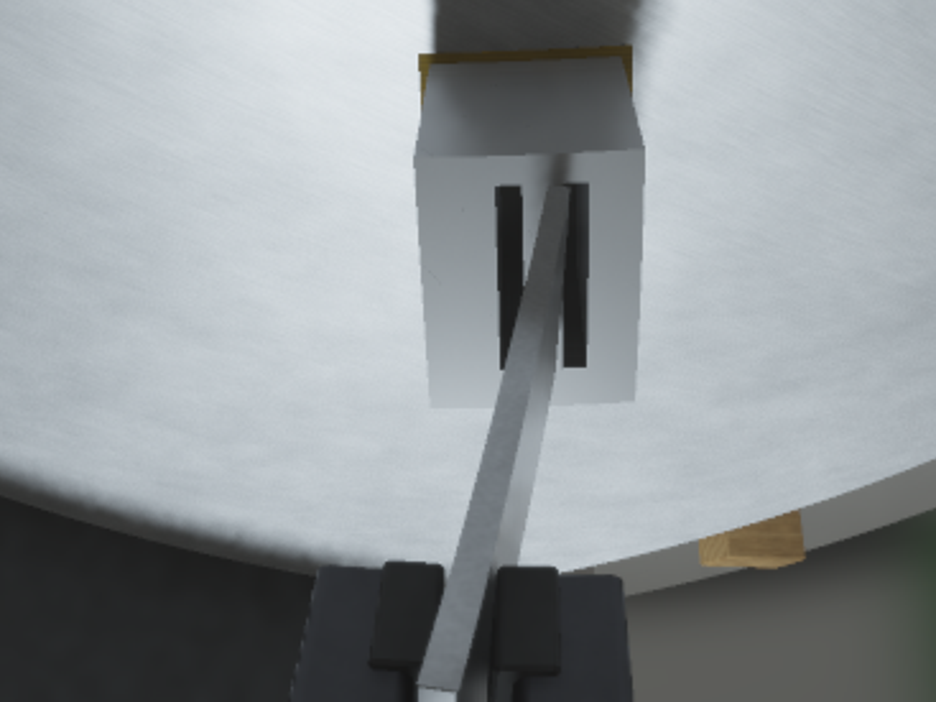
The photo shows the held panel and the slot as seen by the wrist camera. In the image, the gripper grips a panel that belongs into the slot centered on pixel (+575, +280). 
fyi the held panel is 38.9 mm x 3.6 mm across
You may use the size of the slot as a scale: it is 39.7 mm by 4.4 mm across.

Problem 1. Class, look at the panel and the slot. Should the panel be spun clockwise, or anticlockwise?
anticlockwise

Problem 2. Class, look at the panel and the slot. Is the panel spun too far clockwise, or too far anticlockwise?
clockwise

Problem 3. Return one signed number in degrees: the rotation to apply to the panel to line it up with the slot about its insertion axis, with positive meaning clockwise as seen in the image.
-3

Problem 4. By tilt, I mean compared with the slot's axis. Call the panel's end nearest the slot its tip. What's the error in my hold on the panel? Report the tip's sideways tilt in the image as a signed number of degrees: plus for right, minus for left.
8°

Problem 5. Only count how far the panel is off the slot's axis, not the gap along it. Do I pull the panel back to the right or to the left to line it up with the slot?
right

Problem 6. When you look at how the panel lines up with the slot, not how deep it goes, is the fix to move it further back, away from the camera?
Yes
